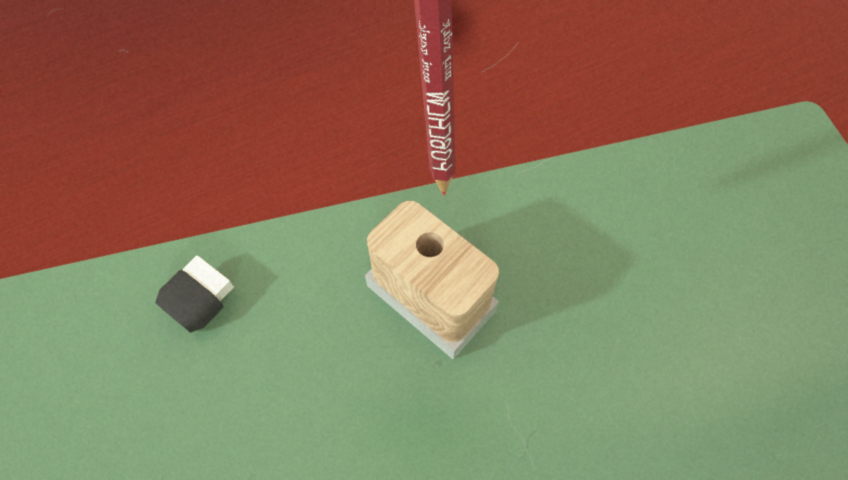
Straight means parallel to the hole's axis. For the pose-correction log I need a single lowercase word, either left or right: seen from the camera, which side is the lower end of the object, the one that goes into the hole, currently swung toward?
right
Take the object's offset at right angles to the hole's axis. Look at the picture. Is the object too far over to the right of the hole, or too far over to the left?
right
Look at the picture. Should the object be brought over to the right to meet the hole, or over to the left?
left
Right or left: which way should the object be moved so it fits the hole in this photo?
left
